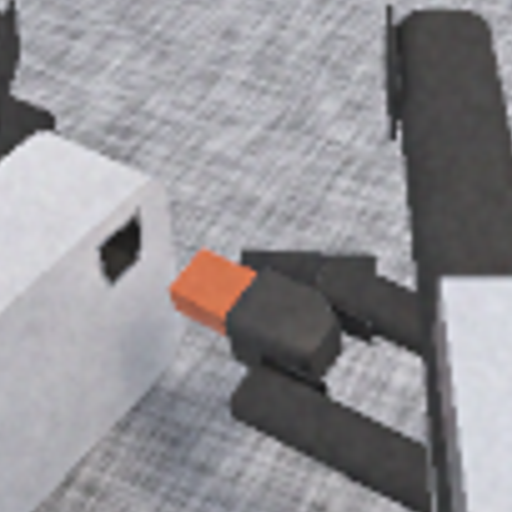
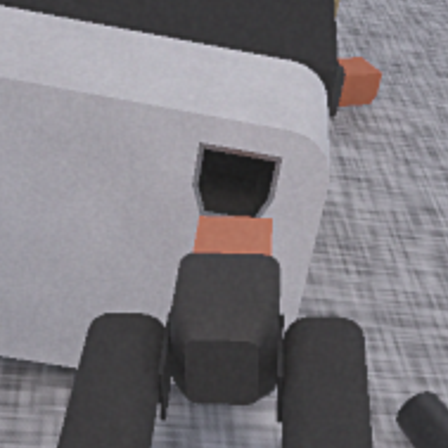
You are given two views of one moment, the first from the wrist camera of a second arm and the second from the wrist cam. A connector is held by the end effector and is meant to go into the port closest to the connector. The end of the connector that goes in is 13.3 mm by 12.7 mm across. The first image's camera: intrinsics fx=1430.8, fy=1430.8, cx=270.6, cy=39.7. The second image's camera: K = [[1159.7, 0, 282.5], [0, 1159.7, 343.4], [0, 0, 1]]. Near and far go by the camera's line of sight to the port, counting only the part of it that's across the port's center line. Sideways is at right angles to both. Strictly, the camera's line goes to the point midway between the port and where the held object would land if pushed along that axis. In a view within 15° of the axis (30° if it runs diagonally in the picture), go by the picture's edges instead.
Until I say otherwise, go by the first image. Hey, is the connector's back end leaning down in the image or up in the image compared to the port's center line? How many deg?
down, 1°
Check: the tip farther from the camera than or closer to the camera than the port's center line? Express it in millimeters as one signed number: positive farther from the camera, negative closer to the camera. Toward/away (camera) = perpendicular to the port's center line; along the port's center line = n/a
3
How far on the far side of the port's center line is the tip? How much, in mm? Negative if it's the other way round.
3
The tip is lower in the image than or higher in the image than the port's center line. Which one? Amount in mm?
0 mm
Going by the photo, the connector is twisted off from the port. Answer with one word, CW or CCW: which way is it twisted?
CCW
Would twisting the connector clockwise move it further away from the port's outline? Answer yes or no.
No
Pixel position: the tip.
(189, 283)
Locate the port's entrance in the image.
(121, 250)
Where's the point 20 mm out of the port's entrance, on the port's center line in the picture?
(189, 283)
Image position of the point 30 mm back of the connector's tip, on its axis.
(297, 338)
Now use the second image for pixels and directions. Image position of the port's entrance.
(234, 185)
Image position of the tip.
(236, 246)
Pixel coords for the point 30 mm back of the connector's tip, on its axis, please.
(225, 343)
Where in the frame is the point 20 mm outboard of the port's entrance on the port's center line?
(228, 237)
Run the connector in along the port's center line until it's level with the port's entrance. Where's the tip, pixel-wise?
(241, 198)
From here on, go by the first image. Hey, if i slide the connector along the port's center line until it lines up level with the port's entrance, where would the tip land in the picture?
(127, 254)
